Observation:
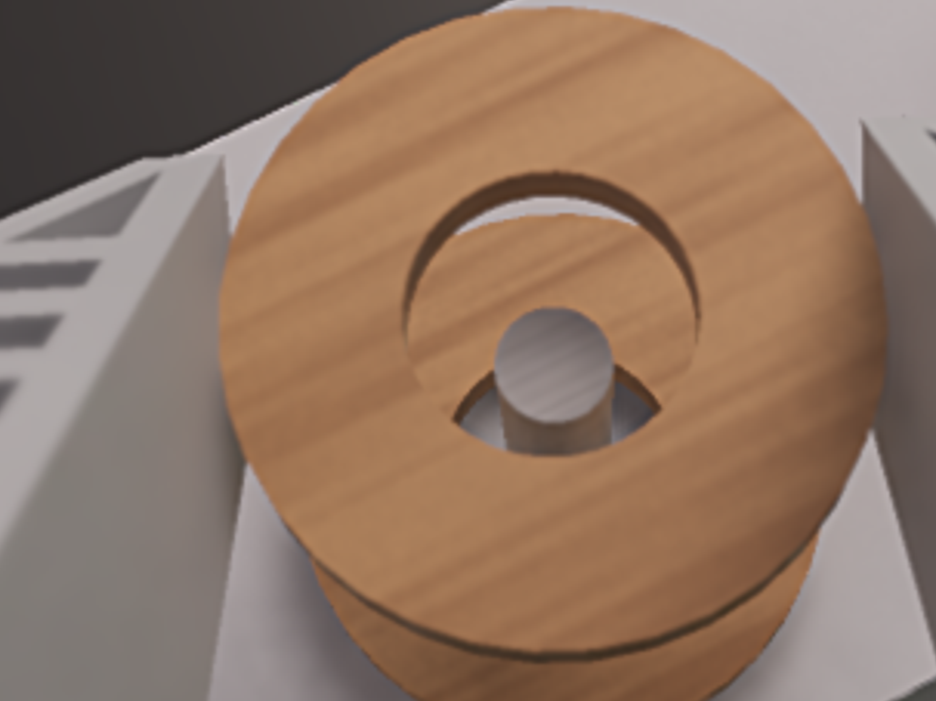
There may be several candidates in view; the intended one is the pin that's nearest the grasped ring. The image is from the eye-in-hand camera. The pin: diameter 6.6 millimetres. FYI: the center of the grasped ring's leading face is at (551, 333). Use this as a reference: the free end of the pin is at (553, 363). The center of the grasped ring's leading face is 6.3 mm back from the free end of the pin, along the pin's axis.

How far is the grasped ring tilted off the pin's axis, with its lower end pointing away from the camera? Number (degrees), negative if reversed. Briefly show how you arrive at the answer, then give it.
Lower end at (551, 333)
10 mm back along its center line: (548, 275)
If it were straight, that would be at (548, 275)
The difference has a component of 0.0 px away from the camera
At about 19.58 px/mm, that's 0.0 / 19.58 = 0.0 mm
Its back end leans asin(0.0 / 10) = 0° that way
Answer: 0
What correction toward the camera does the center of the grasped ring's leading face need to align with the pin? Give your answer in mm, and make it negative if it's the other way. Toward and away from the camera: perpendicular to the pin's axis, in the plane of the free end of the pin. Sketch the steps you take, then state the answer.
Lower end at (551, 333), pin at (553, 363)
Gap along the axis ≈ 6.3 mm
Pushed straight on, it lands at (553, 366)
Its miss has a component of 2.6 px toward the camera
Scale that way ≈ 17.59 px/mm
Offset = 2.6 / 17.59 = 0.1 mm
Answer: -0.1
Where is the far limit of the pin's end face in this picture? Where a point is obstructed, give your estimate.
(550, 306)
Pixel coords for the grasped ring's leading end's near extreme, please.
(571, 663)
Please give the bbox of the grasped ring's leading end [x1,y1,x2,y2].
[230, 38, 875, 663]
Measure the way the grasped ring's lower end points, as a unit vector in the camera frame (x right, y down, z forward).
[0.05, 0.40, 0.92]
